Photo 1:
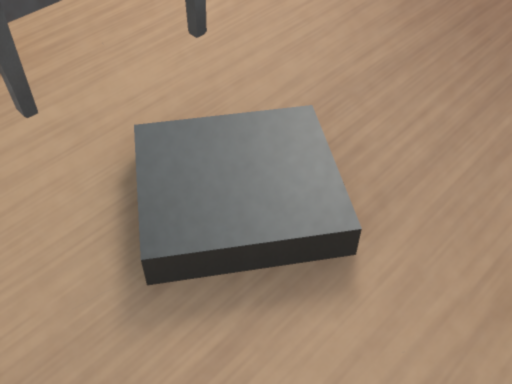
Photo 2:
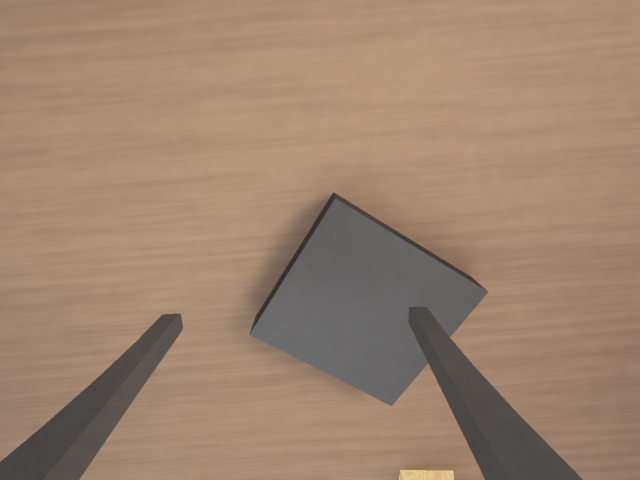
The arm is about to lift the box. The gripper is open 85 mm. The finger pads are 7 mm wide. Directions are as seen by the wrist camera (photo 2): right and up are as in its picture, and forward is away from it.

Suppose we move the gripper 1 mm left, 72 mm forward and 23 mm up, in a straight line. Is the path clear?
No.

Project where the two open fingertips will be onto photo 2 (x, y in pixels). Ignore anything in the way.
[232, 252] and [374, 248]

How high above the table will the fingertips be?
10 mm

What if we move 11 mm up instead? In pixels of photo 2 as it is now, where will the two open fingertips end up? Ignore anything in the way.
[181, 290] and [408, 283]

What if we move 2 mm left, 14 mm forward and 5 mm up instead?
[191, 300] and [394, 294]

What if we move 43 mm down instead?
[182, 435] and [408, 428]

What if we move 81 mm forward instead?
[238, 287] and [372, 283]
